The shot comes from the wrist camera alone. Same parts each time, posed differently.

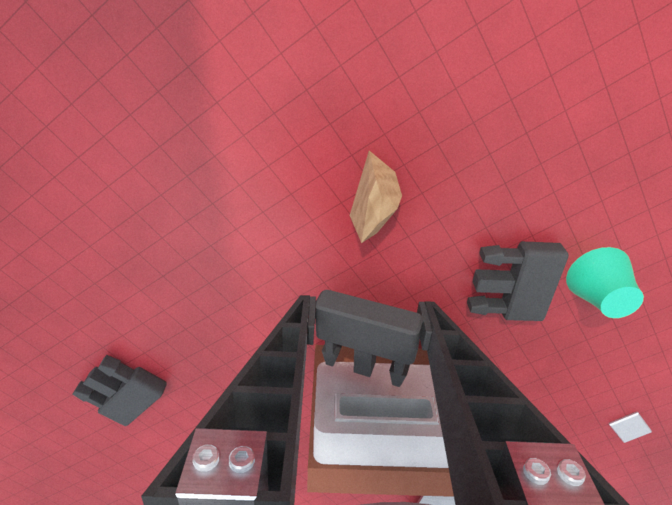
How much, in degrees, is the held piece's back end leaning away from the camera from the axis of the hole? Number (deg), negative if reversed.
-7.1

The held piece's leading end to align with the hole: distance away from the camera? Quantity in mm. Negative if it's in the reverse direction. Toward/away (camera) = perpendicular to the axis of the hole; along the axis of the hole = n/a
-12

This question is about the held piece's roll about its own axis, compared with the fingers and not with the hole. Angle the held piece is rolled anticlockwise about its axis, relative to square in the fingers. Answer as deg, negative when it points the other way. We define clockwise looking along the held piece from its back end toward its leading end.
-19.7

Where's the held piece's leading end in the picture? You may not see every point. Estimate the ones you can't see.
(364, 368)

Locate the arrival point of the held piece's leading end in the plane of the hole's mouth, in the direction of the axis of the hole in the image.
(363, 380)

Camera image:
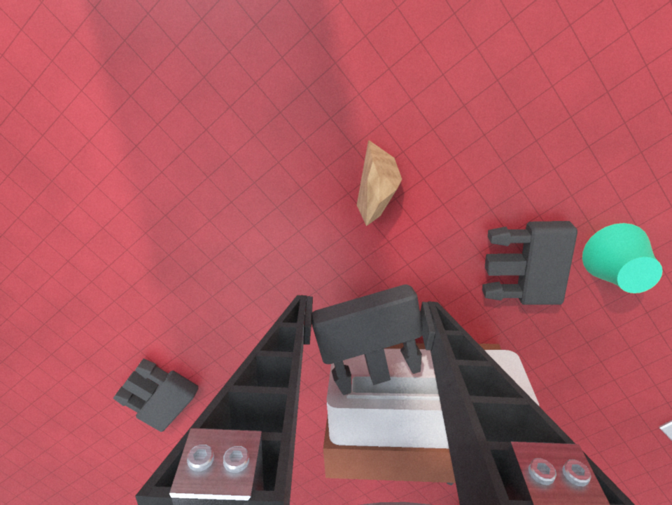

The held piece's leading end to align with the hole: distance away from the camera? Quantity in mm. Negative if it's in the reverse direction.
1

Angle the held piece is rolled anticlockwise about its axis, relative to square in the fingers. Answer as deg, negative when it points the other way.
10.2

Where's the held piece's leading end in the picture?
(379, 377)

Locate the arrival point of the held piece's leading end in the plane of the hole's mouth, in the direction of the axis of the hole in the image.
(379, 385)

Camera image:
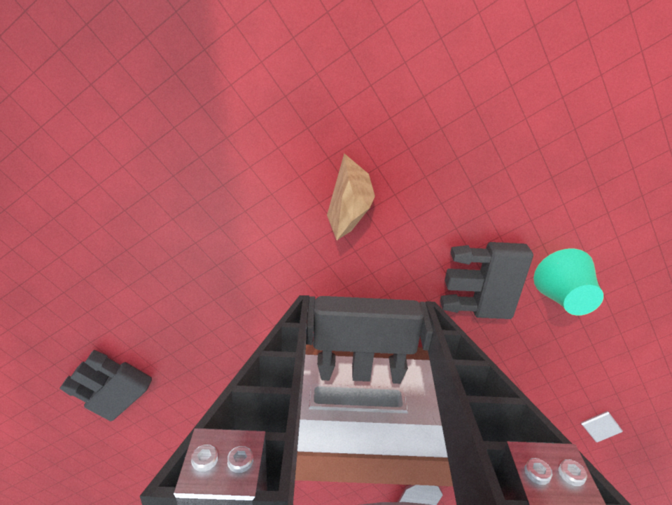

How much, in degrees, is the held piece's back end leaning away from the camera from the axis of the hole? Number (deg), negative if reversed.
0.0

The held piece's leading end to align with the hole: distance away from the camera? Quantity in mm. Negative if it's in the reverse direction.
0

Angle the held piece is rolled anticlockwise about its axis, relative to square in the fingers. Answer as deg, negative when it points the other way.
0.0

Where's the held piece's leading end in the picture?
(360, 374)

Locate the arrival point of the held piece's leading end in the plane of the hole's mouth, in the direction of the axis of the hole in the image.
(358, 396)

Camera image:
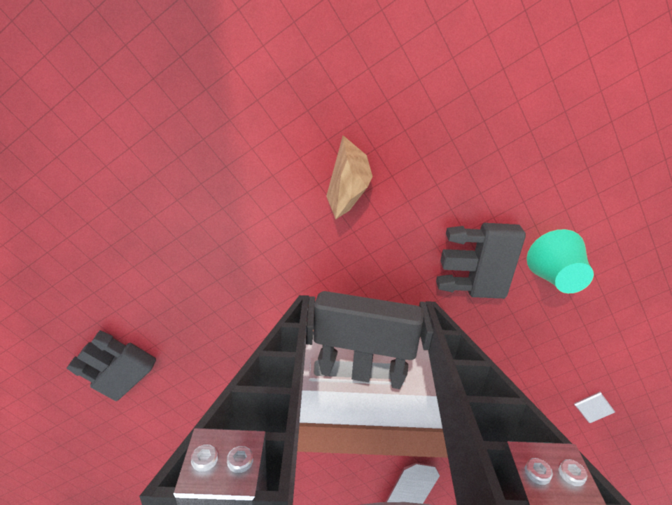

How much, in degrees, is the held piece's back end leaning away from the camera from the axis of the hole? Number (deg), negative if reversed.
-0.1

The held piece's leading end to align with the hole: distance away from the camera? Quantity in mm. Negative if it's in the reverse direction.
11

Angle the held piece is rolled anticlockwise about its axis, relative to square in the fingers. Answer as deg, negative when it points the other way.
-11.2

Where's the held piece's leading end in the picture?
(361, 374)

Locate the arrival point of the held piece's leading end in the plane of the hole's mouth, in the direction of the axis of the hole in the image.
(359, 389)

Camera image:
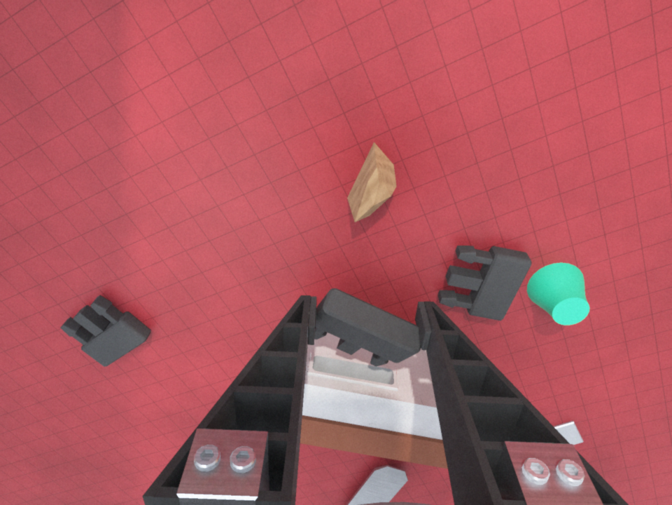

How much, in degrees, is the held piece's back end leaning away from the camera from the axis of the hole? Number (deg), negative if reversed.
-28.1

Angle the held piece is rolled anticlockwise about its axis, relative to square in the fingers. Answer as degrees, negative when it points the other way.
-17.8

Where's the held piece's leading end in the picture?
(346, 343)

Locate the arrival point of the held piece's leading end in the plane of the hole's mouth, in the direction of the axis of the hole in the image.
(339, 366)

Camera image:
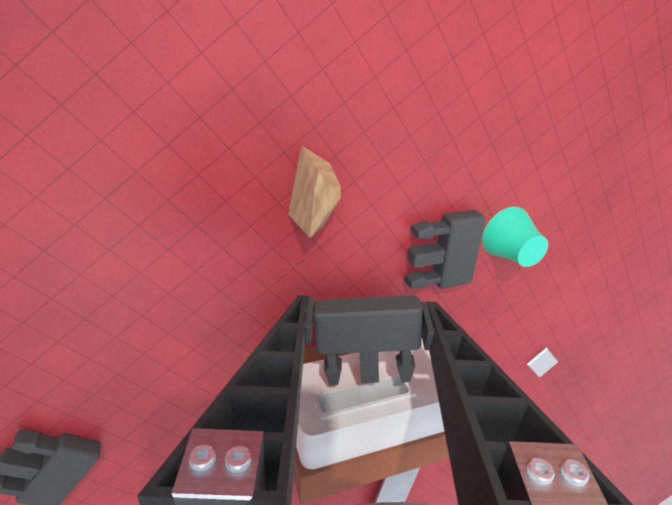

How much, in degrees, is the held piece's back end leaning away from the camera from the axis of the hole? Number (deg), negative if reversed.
1.6

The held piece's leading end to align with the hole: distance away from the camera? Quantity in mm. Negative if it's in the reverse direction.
-4

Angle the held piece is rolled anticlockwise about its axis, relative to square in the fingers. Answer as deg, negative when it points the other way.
-0.2

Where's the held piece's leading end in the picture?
(369, 376)

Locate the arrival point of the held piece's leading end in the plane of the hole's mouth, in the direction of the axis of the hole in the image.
(368, 387)

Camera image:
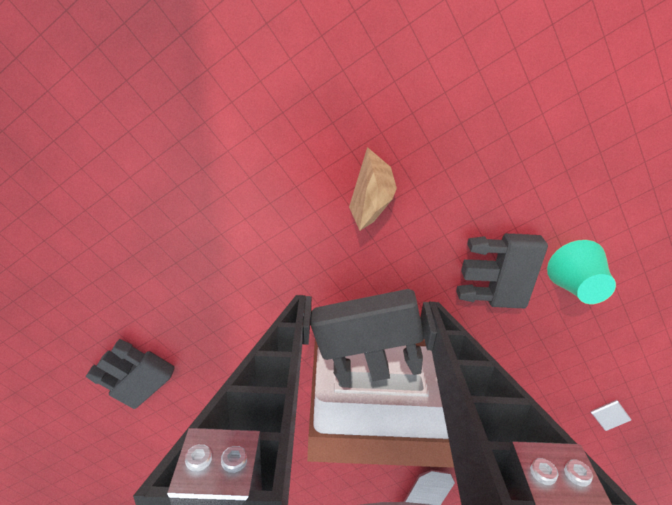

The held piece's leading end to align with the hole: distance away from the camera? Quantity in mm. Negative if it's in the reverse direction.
10

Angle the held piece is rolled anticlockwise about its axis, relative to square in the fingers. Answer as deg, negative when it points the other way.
-0.1

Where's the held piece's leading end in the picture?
(380, 373)

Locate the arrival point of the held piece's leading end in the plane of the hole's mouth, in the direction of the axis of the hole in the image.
(377, 397)

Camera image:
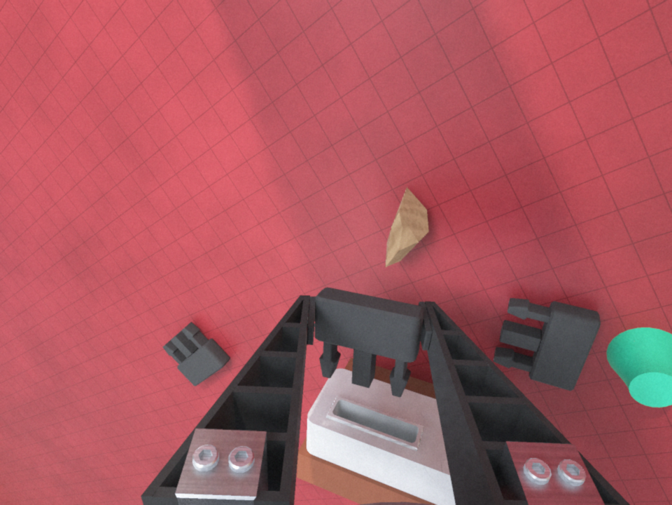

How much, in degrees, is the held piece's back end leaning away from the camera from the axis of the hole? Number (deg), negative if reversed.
6.8

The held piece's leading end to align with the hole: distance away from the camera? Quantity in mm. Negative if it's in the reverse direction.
5

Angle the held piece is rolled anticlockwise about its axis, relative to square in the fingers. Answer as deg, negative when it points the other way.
-20.8

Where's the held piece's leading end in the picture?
(363, 380)

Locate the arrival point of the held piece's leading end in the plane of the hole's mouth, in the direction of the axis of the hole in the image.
(358, 426)
